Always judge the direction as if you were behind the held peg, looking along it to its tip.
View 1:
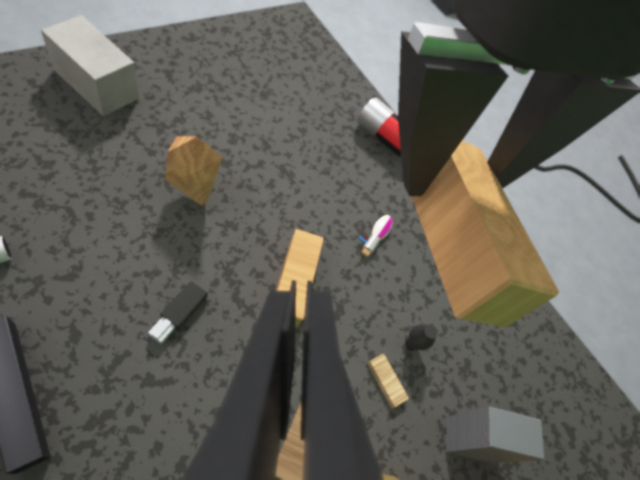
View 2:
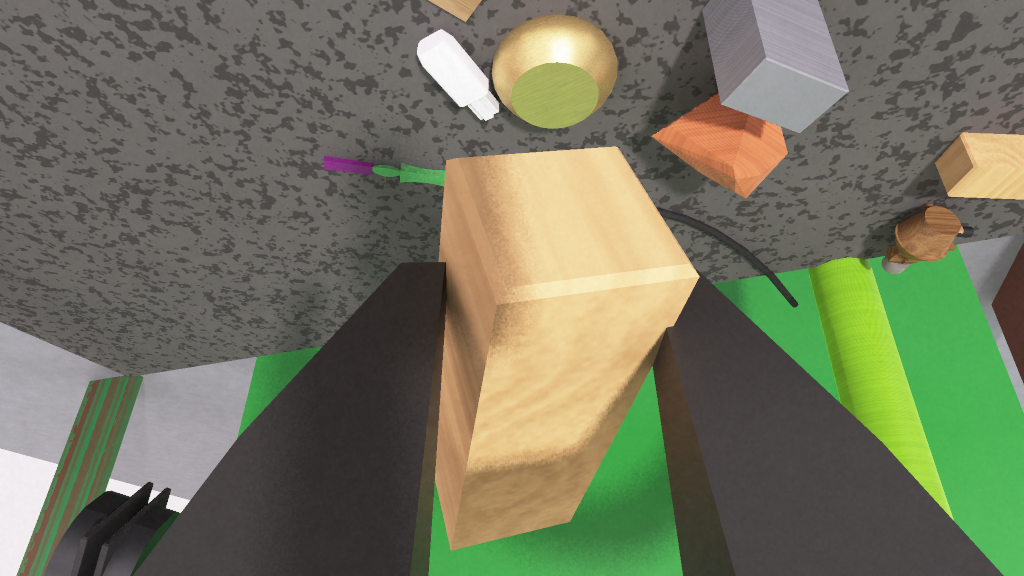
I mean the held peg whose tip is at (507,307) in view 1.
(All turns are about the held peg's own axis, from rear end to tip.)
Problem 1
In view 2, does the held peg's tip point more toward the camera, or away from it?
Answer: away
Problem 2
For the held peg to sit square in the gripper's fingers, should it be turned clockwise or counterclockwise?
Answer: clockwise
